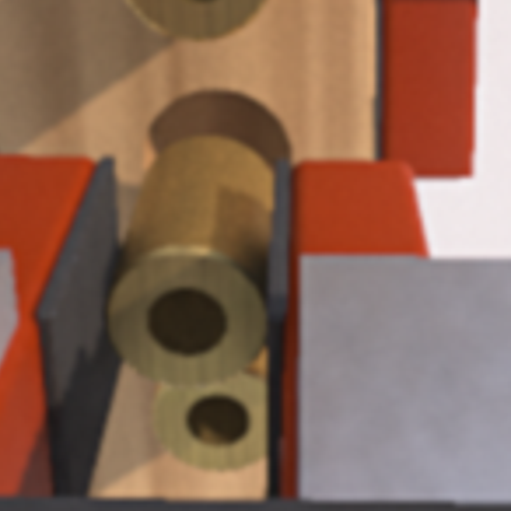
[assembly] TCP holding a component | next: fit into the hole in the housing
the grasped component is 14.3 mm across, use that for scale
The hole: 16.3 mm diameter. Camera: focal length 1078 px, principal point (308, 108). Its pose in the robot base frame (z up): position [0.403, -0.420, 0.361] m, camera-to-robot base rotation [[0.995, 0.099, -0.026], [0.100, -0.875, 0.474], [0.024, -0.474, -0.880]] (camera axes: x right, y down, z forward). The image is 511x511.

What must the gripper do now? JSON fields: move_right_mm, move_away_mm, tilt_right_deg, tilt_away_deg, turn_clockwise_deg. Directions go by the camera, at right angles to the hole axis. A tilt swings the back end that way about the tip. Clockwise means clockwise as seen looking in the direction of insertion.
{"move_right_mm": 0.2, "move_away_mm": -2.3, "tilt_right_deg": 0, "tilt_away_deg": 0, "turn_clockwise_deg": 0}

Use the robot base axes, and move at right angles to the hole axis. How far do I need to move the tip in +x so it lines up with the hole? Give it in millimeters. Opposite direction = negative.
0.4

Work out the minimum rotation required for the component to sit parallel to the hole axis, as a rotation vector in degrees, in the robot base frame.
[0, 0, 0]

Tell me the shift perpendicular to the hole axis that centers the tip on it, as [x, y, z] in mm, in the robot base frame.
[0.4, 1.5, 1.7]

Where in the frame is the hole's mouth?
(217, 158)

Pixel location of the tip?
(209, 198)

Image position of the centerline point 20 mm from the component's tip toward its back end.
(190, 302)

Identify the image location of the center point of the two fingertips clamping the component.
(197, 259)

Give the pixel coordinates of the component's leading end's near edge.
(219, 137)

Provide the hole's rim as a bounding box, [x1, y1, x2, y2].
[142, 88, 292, 223]

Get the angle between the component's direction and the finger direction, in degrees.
0°

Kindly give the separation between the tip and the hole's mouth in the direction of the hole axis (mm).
5.2 mm
